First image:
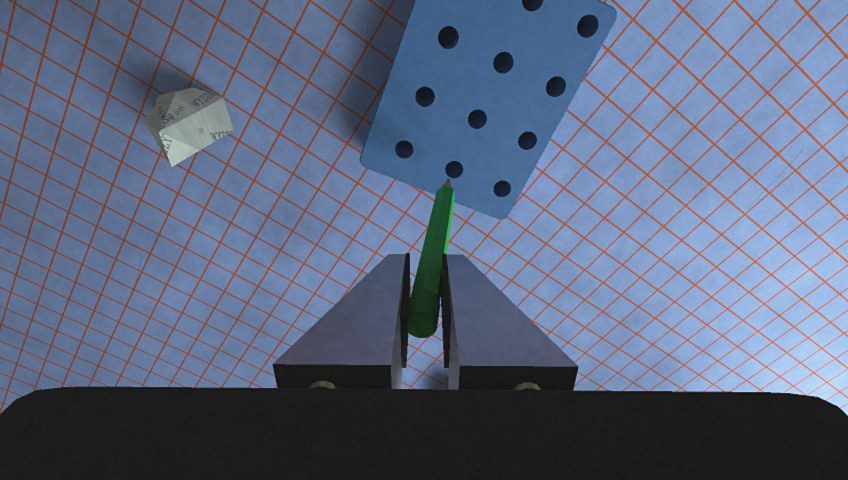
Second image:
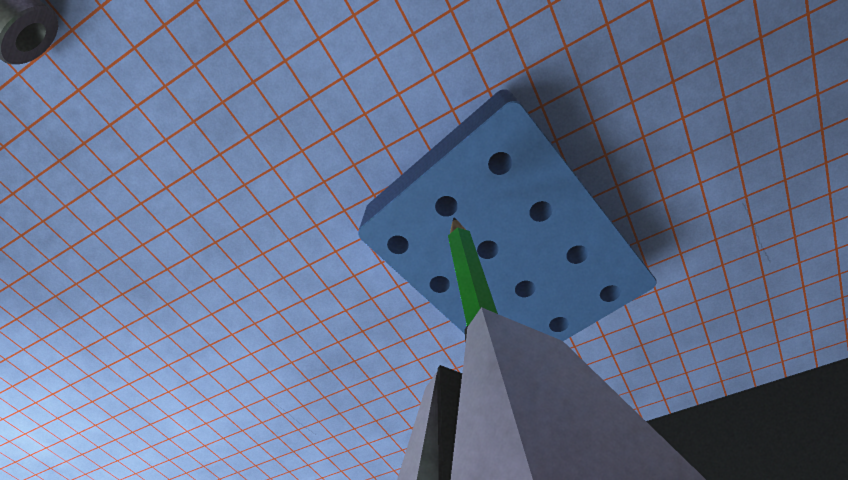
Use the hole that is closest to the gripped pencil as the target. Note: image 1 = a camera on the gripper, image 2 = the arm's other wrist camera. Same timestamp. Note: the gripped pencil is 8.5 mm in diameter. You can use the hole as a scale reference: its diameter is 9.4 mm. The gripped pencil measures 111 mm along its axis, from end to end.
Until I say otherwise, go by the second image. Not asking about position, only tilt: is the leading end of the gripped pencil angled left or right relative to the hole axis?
Left
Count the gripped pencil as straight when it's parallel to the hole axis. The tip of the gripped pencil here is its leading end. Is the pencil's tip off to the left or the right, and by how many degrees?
The left, 3°
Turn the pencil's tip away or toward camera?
toward
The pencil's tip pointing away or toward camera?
away
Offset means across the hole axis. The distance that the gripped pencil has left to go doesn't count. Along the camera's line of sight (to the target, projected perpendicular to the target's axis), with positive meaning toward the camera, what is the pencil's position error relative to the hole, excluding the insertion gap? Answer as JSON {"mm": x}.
{"mm": 2.7}
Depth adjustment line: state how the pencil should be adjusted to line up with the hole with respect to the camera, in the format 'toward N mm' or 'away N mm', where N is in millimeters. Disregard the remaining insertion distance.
away 2.7 mm
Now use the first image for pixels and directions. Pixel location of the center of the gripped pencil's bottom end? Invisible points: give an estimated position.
(448, 179)
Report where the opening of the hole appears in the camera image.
(454, 169)
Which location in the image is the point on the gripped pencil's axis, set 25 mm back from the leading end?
(444, 199)
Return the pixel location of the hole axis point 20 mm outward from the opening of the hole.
(456, 183)
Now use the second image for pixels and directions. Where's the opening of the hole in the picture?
(446, 206)
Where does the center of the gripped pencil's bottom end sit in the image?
(454, 218)
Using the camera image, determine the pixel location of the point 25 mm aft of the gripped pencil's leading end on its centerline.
(461, 245)
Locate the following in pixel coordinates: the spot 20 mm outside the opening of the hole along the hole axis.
(447, 228)
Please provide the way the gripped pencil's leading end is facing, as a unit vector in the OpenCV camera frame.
[-0.03, -0.40, 0.92]
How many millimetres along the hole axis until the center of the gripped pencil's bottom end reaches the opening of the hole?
17.4 mm
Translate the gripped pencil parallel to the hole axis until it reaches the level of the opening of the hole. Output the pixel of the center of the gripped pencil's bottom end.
(452, 199)
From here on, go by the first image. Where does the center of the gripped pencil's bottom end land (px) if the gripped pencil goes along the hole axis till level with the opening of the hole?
(447, 168)
